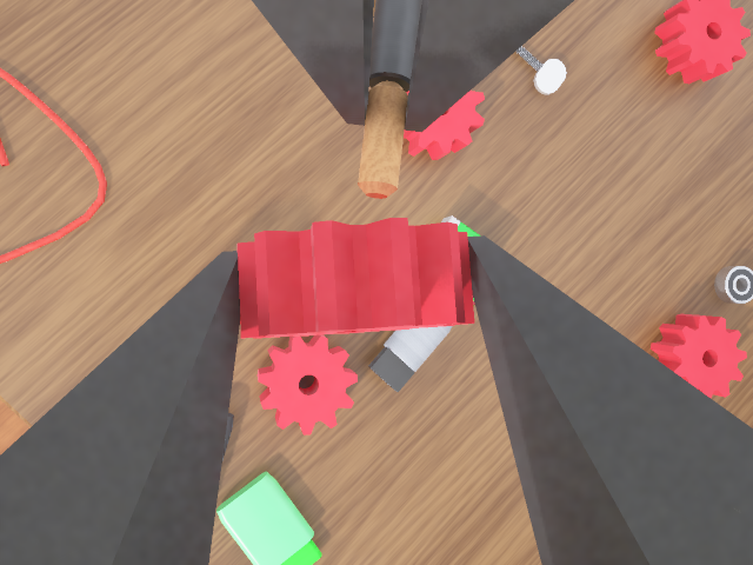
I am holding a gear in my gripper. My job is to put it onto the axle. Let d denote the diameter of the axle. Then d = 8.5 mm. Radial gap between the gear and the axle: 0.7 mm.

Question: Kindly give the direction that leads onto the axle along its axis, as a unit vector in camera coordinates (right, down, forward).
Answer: [0.11, -0.99, 0.12]
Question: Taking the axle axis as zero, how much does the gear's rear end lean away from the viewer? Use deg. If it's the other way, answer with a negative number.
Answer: 0
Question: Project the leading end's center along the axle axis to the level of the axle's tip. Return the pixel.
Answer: (358, 196)
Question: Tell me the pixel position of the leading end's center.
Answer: (352, 241)
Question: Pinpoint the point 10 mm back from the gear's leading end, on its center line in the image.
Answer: (355, 288)
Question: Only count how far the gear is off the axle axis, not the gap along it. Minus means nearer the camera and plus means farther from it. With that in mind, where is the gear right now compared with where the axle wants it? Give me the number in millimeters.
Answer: +2.3 mm
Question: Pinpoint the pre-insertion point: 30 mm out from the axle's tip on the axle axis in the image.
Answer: (360, 337)
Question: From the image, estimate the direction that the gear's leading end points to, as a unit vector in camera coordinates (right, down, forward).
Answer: [-0.06, -0.99, 0.11]
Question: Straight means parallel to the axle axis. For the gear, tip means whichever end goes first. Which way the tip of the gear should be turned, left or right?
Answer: It should be turned to the right.
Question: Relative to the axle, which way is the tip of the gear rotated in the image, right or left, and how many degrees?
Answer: Left, 10 degrees
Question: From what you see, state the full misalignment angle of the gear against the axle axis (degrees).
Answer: 10 deg
